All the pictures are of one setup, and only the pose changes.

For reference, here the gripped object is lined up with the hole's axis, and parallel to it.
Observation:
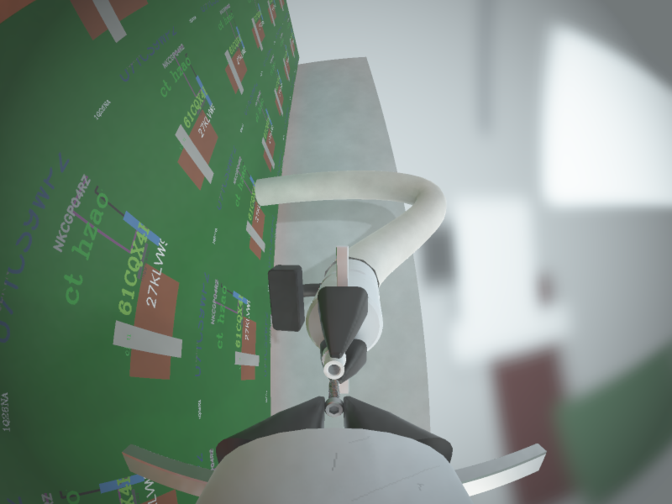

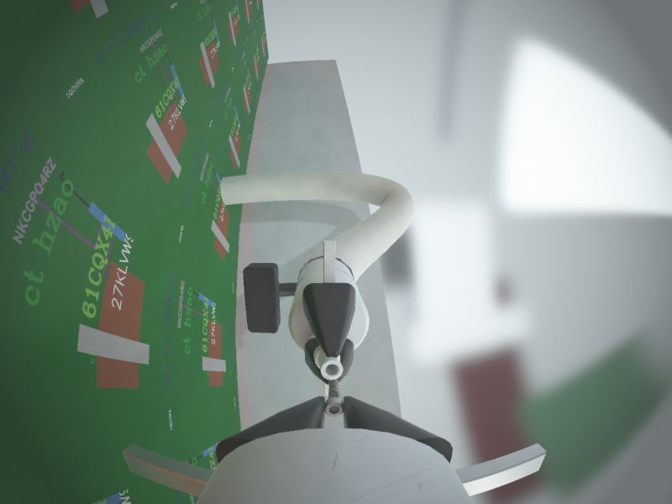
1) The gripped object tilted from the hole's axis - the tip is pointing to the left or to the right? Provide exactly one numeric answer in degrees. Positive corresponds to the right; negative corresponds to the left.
9
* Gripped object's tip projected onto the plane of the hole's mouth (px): (331, 377)
